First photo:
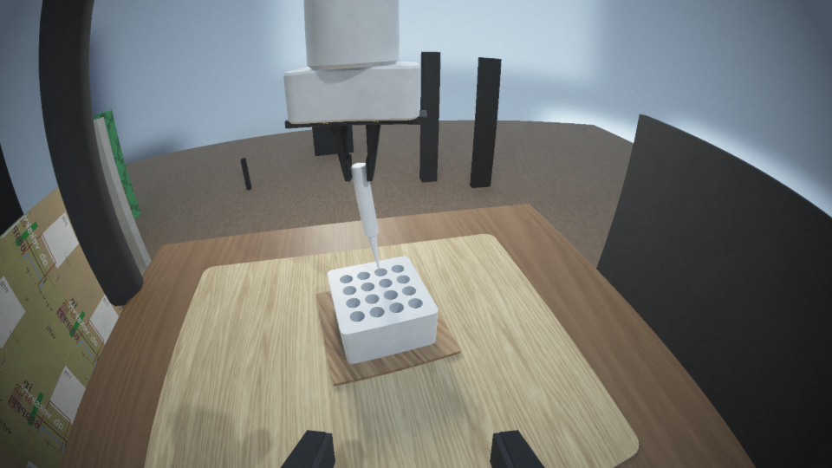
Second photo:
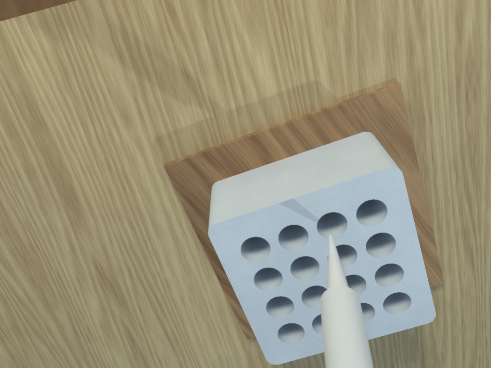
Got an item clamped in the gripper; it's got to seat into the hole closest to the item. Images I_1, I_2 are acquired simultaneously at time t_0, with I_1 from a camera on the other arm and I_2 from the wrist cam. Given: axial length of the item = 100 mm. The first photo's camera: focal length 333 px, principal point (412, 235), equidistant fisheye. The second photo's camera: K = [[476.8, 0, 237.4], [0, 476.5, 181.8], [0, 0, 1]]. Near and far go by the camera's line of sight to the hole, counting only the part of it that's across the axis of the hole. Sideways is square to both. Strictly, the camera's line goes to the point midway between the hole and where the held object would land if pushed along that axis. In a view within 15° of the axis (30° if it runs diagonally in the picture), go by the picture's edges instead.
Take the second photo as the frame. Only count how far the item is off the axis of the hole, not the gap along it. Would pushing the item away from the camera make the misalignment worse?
Yes

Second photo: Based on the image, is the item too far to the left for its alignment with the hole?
Yes

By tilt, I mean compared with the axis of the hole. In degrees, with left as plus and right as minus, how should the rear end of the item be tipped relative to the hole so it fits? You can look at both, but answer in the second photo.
-6°

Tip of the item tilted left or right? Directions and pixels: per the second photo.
Right
